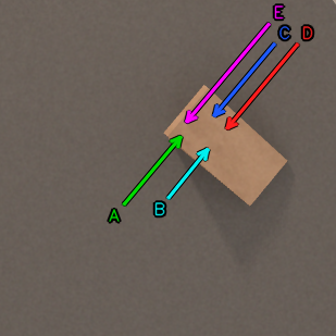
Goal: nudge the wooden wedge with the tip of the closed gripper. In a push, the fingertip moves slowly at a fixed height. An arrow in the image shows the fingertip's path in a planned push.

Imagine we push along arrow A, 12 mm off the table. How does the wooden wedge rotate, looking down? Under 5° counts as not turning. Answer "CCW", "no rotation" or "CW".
CW
